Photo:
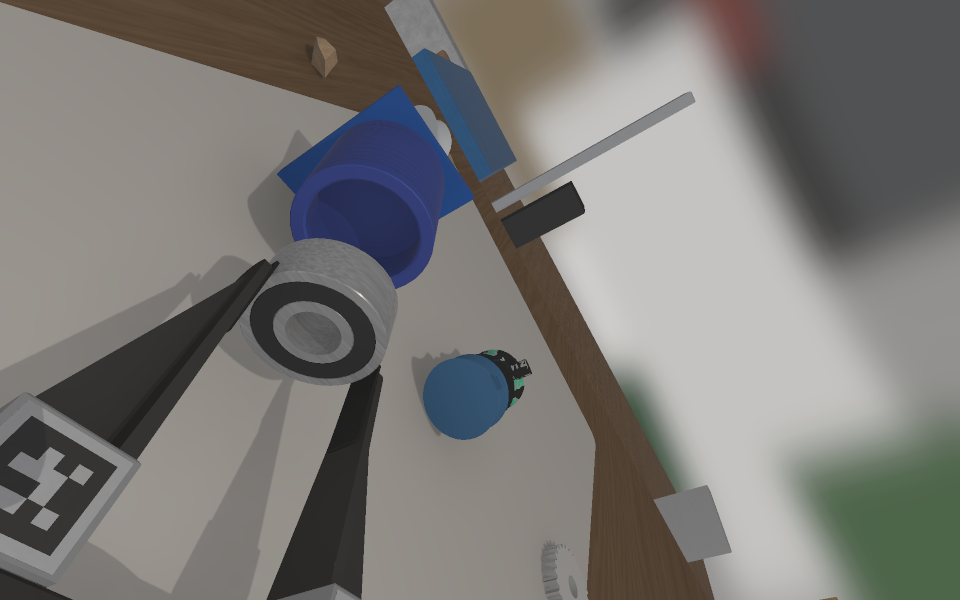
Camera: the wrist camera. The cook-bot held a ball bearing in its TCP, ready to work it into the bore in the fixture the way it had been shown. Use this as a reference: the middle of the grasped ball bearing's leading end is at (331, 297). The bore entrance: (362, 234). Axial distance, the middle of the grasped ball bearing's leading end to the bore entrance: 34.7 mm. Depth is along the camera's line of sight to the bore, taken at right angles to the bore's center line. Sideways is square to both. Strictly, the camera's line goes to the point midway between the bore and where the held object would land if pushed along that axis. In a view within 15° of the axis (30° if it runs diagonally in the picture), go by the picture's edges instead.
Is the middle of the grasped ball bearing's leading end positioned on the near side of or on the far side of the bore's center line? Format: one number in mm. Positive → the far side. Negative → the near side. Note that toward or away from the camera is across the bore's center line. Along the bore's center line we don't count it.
2.9

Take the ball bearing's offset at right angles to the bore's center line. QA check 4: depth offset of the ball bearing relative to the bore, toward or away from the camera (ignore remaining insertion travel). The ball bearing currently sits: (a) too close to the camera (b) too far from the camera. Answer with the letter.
b

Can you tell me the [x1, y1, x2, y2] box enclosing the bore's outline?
[305, 181, 419, 281]

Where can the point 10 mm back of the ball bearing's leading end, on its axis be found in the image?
(321, 317)

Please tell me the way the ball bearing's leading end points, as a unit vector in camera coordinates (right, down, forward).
[0.04, -0.59, 0.81]

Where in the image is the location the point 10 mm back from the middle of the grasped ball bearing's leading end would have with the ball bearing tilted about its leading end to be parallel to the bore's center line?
(322, 318)

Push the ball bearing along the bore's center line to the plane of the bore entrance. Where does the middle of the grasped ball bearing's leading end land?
(357, 240)
